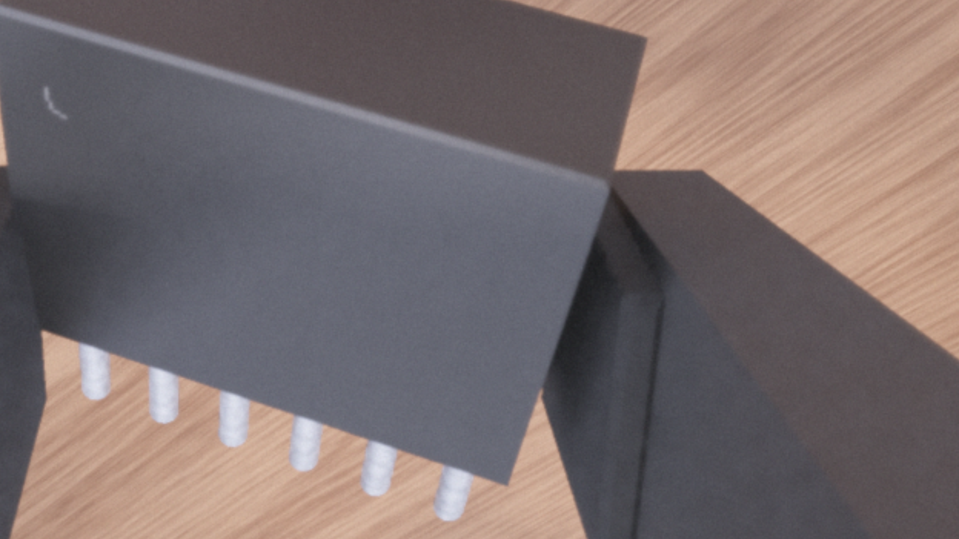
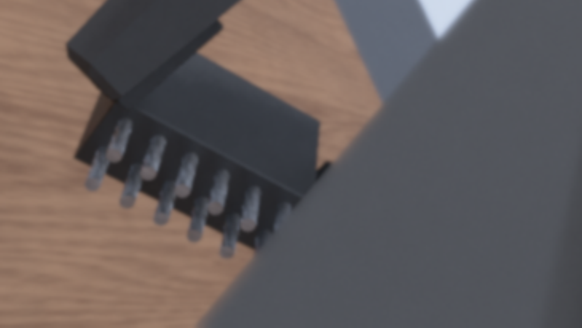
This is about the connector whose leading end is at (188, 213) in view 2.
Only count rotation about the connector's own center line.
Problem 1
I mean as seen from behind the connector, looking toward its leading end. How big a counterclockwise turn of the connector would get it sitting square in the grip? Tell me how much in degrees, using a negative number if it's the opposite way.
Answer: 20
